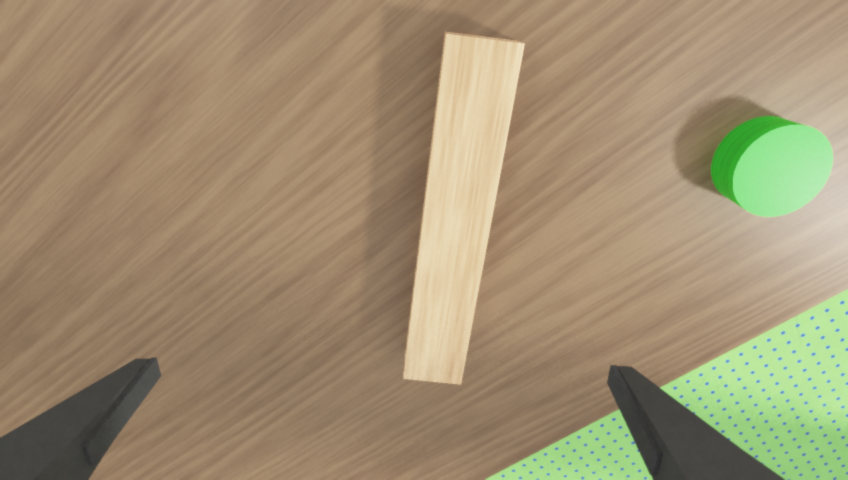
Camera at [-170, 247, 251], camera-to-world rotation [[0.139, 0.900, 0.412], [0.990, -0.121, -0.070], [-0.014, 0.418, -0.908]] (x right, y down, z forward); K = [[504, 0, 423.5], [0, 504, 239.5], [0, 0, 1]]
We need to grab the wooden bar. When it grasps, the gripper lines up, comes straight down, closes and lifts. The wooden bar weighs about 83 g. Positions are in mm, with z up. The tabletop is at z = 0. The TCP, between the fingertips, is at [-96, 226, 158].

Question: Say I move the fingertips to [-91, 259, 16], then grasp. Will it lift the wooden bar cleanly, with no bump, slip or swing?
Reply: Yes

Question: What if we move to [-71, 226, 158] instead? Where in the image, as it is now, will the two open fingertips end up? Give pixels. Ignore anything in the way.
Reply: [197, 445] and [609, 452]

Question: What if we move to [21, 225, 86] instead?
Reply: [327, 470] and [554, 474]

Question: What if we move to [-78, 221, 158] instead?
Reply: [168, 427] and [588, 434]

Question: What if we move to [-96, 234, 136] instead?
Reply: [228, 310] and [612, 316]

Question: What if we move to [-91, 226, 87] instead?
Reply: [260, 251] and [545, 255]

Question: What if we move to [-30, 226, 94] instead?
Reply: [297, 394] and [554, 398]
